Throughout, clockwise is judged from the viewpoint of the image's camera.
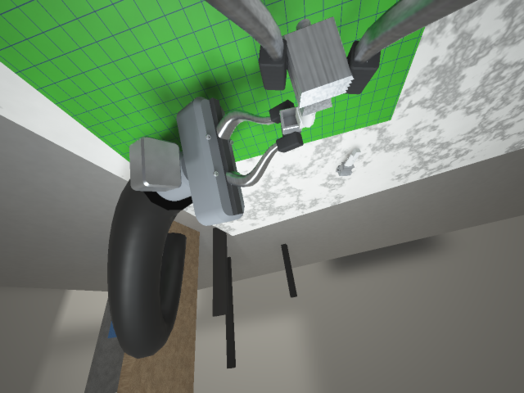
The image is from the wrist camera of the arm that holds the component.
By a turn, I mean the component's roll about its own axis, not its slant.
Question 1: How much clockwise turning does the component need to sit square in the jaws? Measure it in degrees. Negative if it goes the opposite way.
23
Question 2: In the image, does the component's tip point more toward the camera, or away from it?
away
